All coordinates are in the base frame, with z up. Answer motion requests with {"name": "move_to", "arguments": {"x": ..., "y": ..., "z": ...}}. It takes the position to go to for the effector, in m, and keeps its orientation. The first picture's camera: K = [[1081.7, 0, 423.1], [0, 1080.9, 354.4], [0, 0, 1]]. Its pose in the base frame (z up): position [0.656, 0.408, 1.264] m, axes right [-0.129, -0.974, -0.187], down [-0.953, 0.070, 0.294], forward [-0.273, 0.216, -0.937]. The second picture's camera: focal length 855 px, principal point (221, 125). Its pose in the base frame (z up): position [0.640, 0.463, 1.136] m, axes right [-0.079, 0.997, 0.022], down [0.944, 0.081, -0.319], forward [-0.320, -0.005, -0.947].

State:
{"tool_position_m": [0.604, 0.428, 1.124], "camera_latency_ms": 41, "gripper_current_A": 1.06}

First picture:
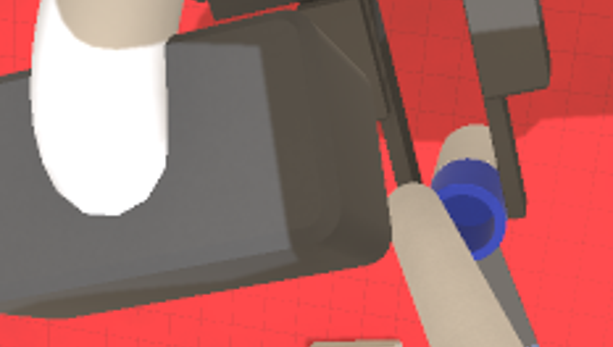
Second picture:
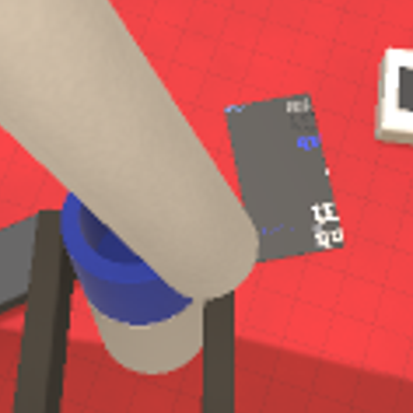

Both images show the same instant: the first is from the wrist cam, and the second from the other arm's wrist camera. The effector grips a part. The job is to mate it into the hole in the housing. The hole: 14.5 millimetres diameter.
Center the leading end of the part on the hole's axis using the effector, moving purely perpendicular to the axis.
{"name": "move_to", "arguments": {"x": 0.599, "y": 0.417, "z": 1.122}}
